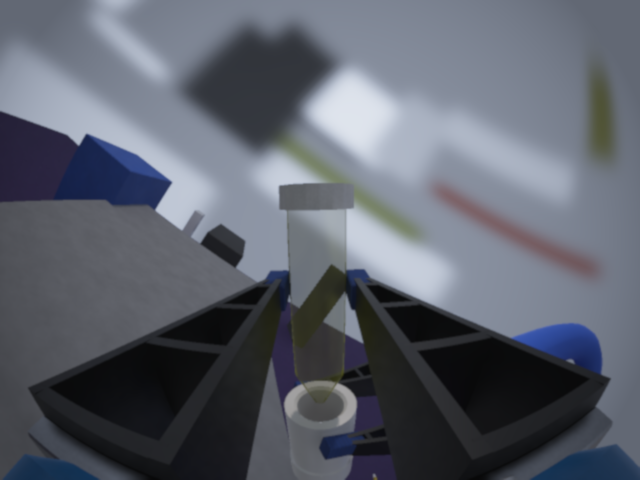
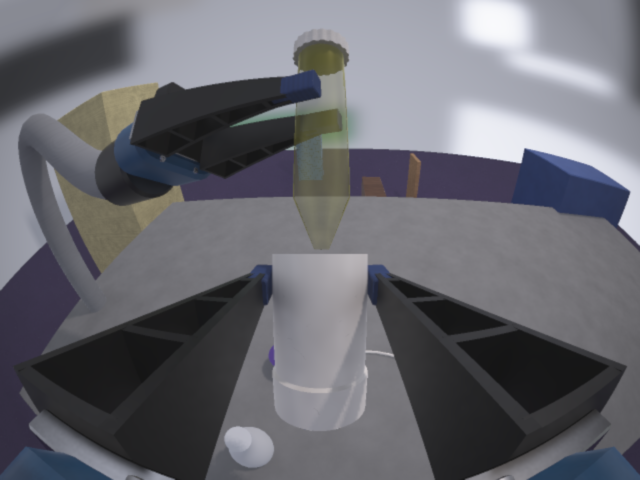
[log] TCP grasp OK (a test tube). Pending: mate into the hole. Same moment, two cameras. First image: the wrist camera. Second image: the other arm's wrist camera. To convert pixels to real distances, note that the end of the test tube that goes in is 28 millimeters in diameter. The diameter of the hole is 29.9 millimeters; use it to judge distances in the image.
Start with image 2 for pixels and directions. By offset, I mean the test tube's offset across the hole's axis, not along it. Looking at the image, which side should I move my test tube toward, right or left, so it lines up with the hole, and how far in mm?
Left, 0.7 mm
